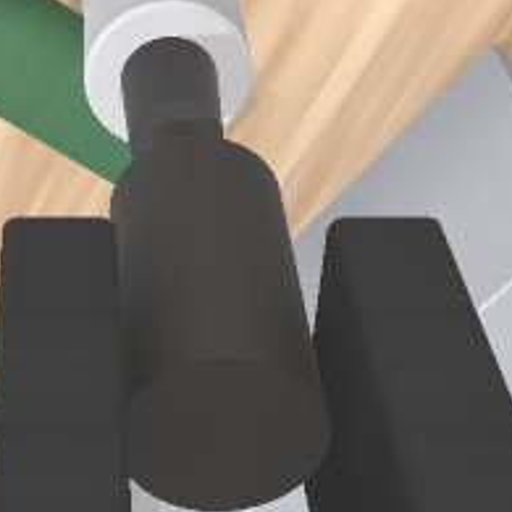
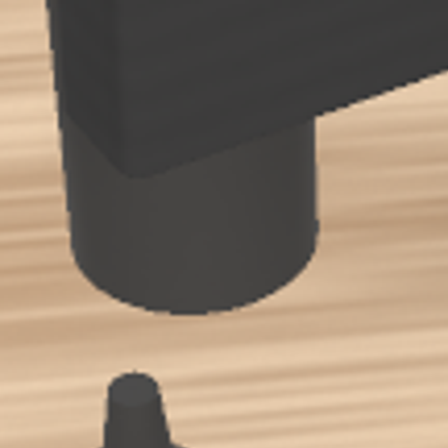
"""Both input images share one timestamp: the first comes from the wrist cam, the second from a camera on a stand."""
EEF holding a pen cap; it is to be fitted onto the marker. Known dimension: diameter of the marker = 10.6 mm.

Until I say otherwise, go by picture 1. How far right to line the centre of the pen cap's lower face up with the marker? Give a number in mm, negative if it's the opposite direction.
-1.0
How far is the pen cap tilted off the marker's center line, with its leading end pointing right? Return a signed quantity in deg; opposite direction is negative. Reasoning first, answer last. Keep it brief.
Leading end at [195, 207]
20 mm back along its center line: [213, 358]
If it were straight, that would be at [214, 355]
The difference has a component of 2.0 px left
At about 13.34 px/mm, that's 2.0 / 13.34 = 0.1 mm
Its tail end leans asin(0.1 / 20) = 0° that way
Answer: 0
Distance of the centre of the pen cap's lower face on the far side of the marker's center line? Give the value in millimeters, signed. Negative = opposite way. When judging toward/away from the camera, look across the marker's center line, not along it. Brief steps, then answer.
Picture 1: leading end at [195, 207], marker at [182, 188]
Picture 2: leading end at [194, 238], marker at [133, 389]
Let g be the gap along the axis, d the offset away from picture 1's camera, and s the offset to the right in picture 1
s ≈ 1.0 mm
In picture 1 it looks 1.8 mm out along the axis: 0.55 g + 0.84 d - 0.01 s = 1.8
In picture 2 it looks 8.9 mm out along the axis: 0.75 g - 0.38 d - 0.54 s = 8.9
Solving: g = 10.3 mm, d = -4.6 mm
Answer: -4.6
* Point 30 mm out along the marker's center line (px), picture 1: [207, 399]
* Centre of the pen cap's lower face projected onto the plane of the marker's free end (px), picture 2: [201, 365]
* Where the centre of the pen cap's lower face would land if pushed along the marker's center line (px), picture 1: [187, 146]
